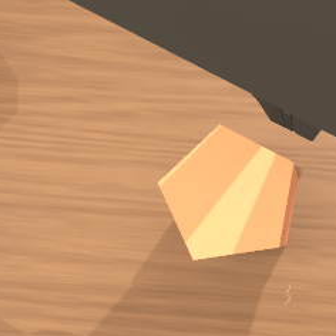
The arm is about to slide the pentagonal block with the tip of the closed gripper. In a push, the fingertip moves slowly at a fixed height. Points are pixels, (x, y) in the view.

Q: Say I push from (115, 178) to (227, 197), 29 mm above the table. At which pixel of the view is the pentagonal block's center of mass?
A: (239, 199)

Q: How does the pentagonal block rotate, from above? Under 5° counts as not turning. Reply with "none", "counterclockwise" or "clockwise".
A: none
